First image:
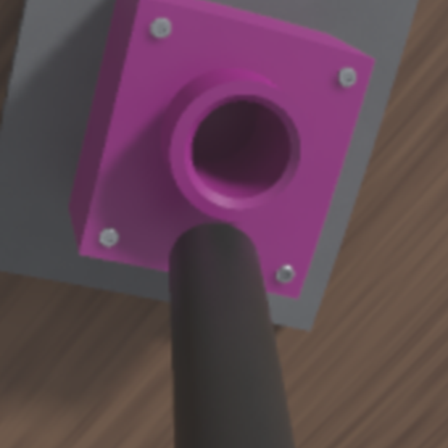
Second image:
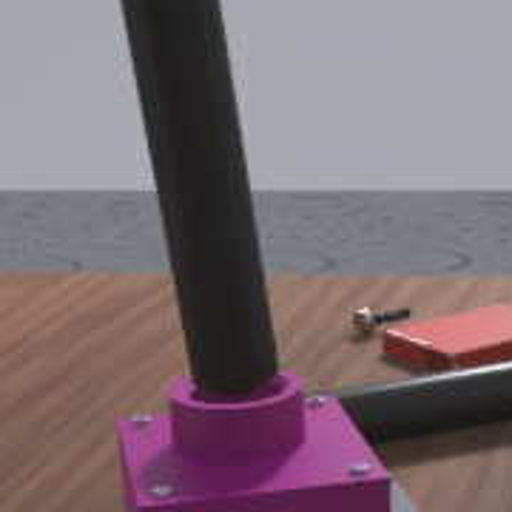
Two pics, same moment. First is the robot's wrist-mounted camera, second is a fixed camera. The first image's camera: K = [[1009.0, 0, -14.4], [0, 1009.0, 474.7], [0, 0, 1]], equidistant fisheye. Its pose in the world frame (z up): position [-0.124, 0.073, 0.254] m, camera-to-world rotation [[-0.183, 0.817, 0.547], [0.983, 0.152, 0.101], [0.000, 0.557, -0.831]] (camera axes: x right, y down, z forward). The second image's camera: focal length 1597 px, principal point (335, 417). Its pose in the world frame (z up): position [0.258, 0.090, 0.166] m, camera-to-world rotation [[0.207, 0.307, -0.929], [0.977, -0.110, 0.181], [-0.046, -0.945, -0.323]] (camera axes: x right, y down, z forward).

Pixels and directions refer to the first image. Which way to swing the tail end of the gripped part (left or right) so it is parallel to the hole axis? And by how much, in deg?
Right, 8°

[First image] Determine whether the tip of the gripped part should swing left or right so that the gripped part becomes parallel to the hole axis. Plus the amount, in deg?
Left, 8°

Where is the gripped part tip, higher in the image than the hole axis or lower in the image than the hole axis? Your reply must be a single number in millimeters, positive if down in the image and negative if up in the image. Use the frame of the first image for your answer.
20.6

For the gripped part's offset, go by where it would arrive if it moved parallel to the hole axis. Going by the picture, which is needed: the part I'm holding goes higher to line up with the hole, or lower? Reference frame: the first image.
higher

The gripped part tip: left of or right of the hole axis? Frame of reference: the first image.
Left

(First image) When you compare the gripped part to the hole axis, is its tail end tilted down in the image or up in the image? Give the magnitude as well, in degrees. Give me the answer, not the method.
Down, 6°

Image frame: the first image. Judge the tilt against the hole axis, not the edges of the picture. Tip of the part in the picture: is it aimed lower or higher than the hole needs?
higher
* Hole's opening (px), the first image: (243, 152)
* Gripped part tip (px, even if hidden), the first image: (213, 259)
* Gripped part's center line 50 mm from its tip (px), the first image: (229, 400)
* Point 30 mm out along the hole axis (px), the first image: (282, 198)
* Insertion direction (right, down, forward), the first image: [0.00, -0.56, 0.83]
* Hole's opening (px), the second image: (235, 386)
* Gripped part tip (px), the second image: (237, 381)
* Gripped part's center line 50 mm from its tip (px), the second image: (197, 153)
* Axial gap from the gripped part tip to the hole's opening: 8.1 mm
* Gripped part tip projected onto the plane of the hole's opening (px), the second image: (239, 417)
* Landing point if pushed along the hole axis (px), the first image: (205, 244)
